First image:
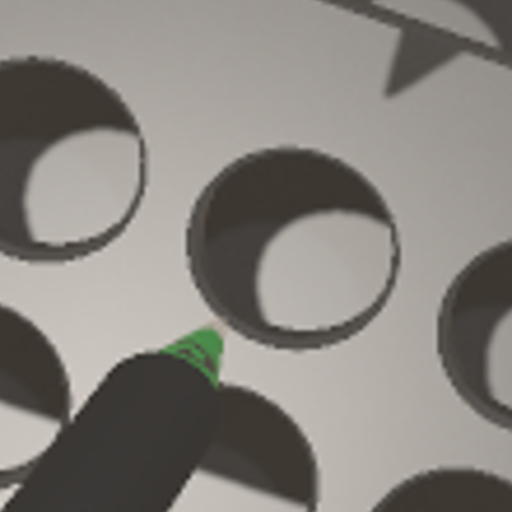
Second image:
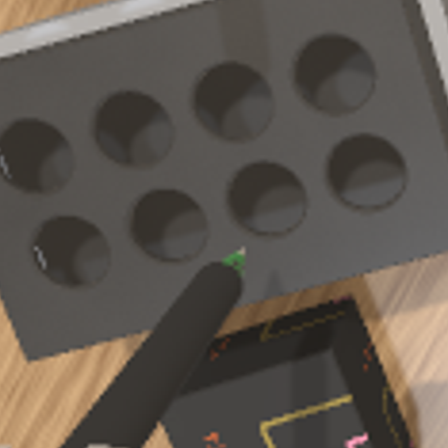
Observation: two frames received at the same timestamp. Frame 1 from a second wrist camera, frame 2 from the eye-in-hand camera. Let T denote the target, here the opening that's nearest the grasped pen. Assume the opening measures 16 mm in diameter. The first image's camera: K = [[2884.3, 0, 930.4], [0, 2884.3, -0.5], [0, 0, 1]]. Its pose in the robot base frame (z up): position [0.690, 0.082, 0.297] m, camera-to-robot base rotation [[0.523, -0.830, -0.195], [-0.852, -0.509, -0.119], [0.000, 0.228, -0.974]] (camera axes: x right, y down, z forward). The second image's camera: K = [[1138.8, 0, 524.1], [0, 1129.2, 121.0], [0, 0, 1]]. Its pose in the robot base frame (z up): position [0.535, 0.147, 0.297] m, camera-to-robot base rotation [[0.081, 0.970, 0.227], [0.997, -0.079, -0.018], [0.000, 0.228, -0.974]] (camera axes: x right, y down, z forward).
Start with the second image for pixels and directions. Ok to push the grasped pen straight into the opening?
Yes. It's lined up and straight, so push it straight in.
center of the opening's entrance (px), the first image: (293, 249)
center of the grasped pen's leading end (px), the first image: (220, 323)
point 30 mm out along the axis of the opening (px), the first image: (202, 380)
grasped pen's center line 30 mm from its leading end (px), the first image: (106, 484)
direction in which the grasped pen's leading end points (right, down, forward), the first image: [0.00, -0.23, 0.97]
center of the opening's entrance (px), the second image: (265, 200)
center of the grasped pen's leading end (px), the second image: (243, 250)
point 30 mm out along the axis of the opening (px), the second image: (228, 249)
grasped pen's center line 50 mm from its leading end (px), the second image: (159, 368)
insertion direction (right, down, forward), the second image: [0.00, -0.23, 0.97]
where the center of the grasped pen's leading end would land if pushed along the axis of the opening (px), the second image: (272, 210)
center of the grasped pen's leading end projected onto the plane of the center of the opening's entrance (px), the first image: (293, 220)
